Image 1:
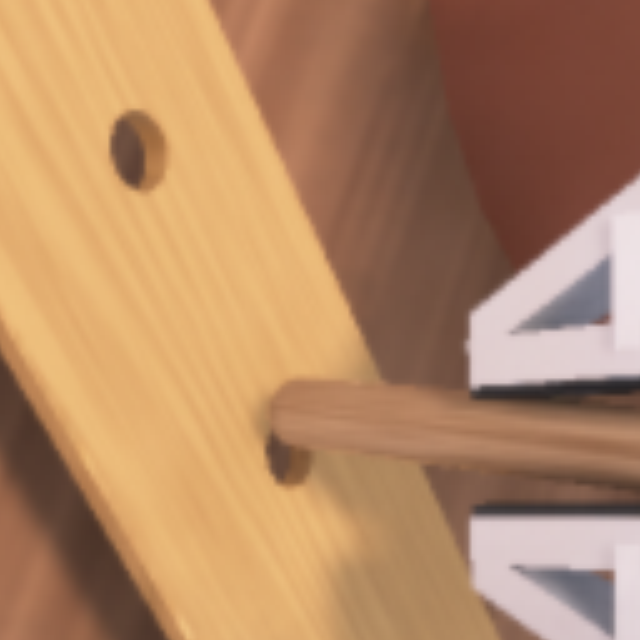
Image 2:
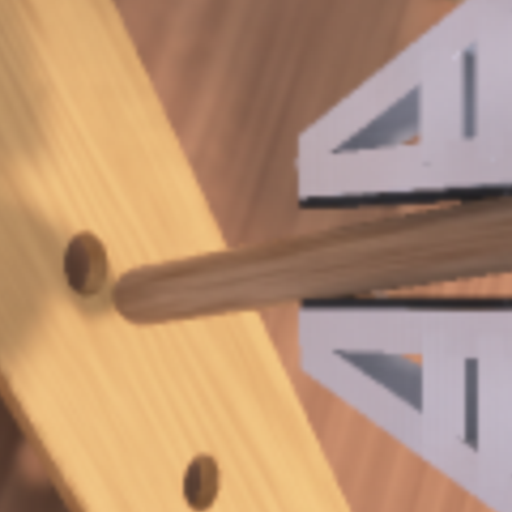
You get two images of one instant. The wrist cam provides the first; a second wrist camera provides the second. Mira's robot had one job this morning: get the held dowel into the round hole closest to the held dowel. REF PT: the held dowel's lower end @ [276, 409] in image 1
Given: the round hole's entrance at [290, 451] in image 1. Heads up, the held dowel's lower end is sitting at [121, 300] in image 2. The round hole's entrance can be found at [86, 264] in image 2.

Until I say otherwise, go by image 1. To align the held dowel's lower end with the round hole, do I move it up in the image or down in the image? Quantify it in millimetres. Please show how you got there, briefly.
Tip at [276, 409], round hole at [290, 451]
Gap along the axis ≈ 1.3 mm
Pushed straight in, it lands at [263, 409]
Its miss has a component of 43.2 px up in the image
Scale that way ≈ 13.41 px/mm
Offset = 43.2 / 13.41 = 3.2 mm
Final answer: down, 3.2 mm
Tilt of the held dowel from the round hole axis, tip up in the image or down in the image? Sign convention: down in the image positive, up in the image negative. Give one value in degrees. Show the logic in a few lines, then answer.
Tip at [276, 409]
20 mm back along its center line: [513, 435]
If it were straight, that would be at [513, 395]
The difference has a component of 39.8 px down in the image
At about 15.55 px/mm, that's 39.8 / 15.55 = 2.6 mm
Its tail end leans asin(2.6 / 20) = 7° that way, so its tip points up in the image
Final answer: -7
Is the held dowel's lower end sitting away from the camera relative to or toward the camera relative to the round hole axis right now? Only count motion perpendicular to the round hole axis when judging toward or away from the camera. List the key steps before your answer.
Image 1: tip at [276, 409], round hole at [290, 451]
Image 2: tip at [121, 300], round hole at [86, 264]
Let g be the gap along the axis, d the offset away from image 1's camera, and s the offset downward in image 1
s ≈ -3.2 mm
In image 1 it looks -0.9 mm out along the axis: 0.76 g + 0.65 d + 0.01 s = -0.9
In image 2 it looks 2.9 mm out along the axis: 0.73 g - 0.68 d - 0.02 s = 2.9
Solving: g = 1.3 mm, d = -2.8 mm
Final answer: toward
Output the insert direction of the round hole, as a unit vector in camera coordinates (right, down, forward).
[-0.69, -0.02, 0.72]
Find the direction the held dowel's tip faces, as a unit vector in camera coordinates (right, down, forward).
[-0.70, -0.15, 0.70]
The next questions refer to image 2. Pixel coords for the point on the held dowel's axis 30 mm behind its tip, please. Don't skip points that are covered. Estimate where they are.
[441, 245]
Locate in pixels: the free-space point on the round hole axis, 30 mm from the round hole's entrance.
[409, 256]
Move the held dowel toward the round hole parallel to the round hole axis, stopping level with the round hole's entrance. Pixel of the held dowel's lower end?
[110, 299]
